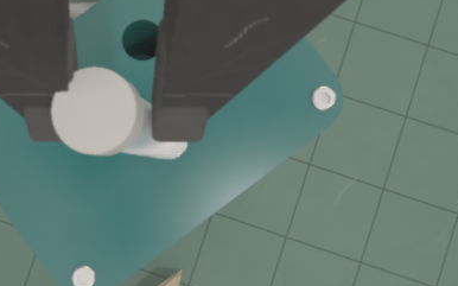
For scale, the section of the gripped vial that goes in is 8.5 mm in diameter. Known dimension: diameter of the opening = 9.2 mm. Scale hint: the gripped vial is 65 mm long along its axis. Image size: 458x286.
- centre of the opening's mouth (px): (142, 40)
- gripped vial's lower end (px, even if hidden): (168, 139)
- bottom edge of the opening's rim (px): (142, 60)
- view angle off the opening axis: 16°
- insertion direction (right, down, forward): [0.02, 0.09, 1.00]
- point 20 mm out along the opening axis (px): (144, 10)
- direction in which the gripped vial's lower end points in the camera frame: [0.21, 0.00, 0.98]
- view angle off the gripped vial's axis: 8°
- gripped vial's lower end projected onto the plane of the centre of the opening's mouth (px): (167, 141)
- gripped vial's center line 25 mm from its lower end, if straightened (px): (176, 120)
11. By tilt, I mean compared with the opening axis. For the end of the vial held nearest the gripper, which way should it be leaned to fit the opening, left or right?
right
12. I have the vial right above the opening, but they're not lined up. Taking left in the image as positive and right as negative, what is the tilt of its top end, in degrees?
11°
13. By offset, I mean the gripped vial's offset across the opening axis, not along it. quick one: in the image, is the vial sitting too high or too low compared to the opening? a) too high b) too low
b
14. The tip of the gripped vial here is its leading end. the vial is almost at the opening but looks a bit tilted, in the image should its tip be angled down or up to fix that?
its tip should be angled down.
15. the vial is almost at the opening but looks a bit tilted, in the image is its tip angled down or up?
its tip is angled up.
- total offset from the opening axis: 0.0229 m
